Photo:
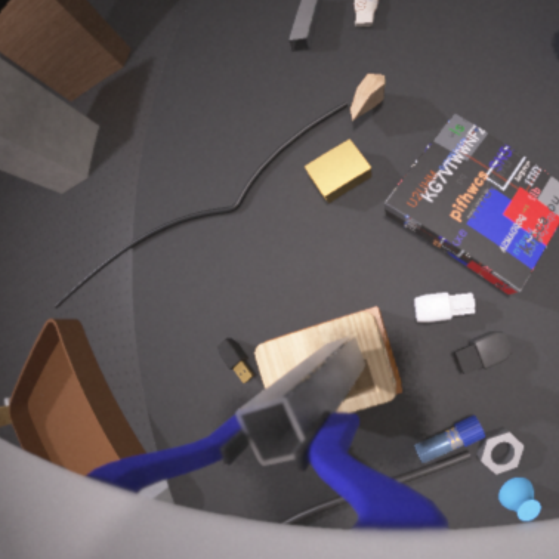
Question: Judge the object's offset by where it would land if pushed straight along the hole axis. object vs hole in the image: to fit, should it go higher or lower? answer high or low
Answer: low
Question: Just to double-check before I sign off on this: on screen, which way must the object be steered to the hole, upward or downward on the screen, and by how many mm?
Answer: Downward, 12.0 mm
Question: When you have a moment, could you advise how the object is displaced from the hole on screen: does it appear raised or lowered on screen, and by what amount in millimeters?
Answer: Raised, 12.0 mm
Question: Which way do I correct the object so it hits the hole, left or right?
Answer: right
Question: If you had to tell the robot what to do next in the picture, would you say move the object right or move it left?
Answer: I'd say move it right.
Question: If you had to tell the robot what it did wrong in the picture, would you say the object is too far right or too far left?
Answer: I'd say it's too far left.
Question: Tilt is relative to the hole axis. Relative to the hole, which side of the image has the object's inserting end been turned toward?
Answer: Right
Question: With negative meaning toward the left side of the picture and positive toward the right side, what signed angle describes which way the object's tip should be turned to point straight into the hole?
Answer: -5°
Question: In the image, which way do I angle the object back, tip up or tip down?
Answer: Tip down
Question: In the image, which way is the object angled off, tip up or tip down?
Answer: Tip up
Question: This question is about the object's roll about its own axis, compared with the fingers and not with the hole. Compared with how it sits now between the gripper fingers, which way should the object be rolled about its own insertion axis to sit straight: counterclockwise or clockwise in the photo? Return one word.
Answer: clockwise
